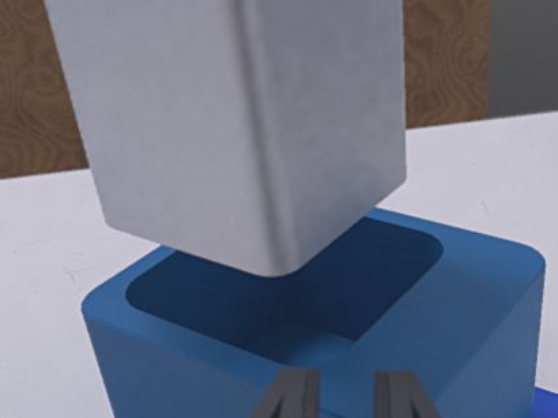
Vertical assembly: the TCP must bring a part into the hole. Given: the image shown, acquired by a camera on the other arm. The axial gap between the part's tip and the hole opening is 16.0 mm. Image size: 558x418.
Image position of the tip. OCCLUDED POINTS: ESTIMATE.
[259, 199]

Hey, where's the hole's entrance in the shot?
[287, 268]

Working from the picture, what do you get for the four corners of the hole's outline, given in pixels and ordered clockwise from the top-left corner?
[105, 297], [266, 191], [459, 240], [318, 378]

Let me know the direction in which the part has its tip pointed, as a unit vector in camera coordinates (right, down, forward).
[0.06, 0.81, 0.59]

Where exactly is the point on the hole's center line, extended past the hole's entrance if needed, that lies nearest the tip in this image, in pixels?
[278, 195]

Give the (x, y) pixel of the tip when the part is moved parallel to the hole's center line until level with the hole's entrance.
[269, 272]

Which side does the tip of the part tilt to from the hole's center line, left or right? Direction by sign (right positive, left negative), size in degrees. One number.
0

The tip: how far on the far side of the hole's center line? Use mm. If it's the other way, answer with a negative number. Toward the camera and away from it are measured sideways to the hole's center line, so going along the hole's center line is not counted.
-1

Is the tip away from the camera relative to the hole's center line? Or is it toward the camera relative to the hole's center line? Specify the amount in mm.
1 mm toward

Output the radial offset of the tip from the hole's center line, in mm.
4
